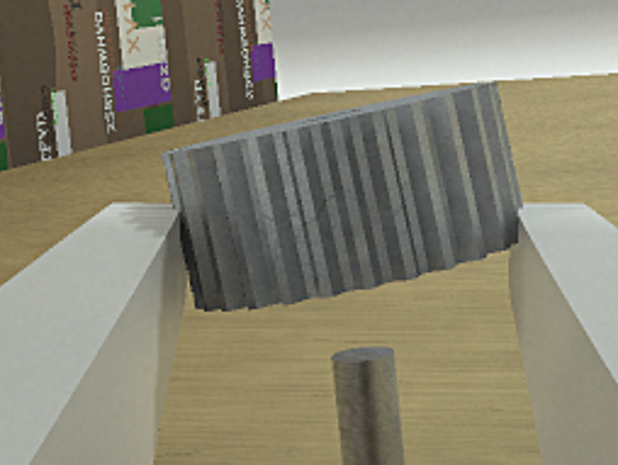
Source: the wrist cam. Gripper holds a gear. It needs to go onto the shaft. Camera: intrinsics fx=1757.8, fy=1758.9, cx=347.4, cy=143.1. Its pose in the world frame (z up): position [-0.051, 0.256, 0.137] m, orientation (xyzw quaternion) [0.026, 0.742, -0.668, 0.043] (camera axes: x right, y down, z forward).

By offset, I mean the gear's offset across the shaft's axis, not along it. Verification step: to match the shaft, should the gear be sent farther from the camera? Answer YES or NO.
YES

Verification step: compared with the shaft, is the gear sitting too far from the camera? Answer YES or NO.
NO

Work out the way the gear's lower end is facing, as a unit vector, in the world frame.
[-0.12, 0.06, -0.99]

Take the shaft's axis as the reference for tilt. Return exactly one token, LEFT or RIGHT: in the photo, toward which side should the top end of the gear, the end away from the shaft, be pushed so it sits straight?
RIGHT

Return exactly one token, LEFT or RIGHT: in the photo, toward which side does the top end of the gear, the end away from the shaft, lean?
LEFT

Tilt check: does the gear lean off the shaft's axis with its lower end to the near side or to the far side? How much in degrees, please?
Near side, 4°

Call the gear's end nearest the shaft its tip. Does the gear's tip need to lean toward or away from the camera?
It needs to lean away from the camera.

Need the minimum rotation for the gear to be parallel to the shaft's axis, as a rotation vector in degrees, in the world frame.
[-3, -7, 0]

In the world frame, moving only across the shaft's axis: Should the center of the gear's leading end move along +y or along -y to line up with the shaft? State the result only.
-y
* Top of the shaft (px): (362, 353)
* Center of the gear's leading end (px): (361, 269)
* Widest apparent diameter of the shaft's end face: 63 px
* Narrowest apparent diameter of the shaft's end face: 14 px
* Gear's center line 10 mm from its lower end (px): (334, 143)
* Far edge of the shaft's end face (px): (362, 347)
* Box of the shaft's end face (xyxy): [331, 346, 394, 361]
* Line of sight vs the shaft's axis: 77°
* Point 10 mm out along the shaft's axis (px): (350, 233)
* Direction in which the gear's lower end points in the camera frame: [0.21, 0.98, 0.04]
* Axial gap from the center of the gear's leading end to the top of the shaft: 8.2 mm
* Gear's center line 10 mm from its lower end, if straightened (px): (349, 141)
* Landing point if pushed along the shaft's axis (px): (371, 372)
